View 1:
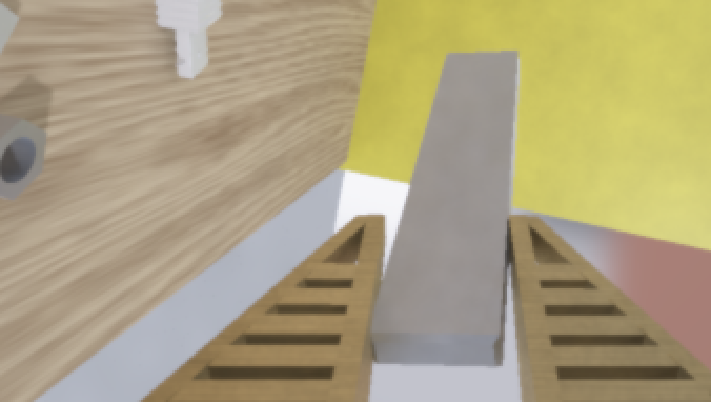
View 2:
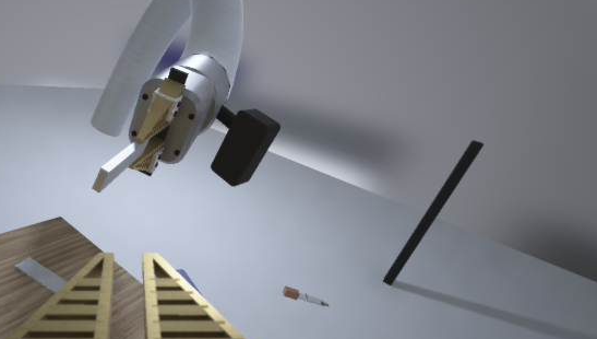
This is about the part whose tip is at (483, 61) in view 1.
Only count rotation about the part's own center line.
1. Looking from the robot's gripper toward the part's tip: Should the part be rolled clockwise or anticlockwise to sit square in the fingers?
clockwise
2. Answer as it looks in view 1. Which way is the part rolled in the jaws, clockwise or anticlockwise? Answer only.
anticlockwise
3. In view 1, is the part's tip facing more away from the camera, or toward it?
away
